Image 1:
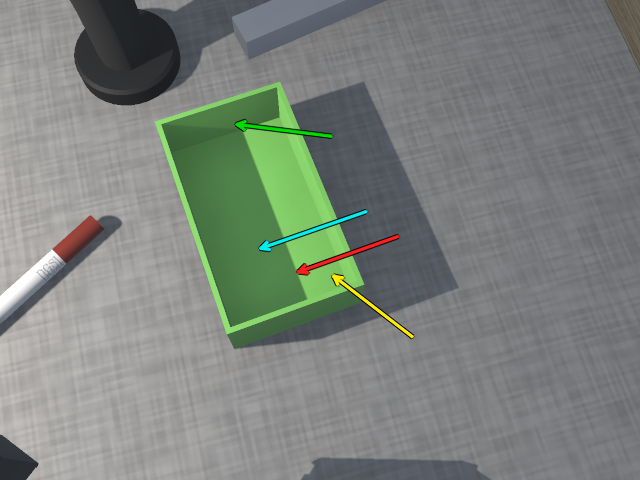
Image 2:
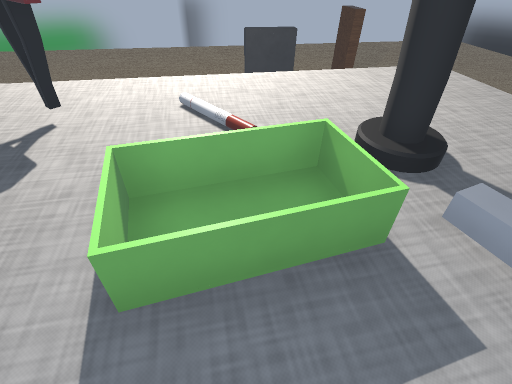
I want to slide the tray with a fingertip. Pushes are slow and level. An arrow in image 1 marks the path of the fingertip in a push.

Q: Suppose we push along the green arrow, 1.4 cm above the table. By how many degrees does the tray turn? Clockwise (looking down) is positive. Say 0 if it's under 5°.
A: -25

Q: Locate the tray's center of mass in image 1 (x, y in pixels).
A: [258, 216]
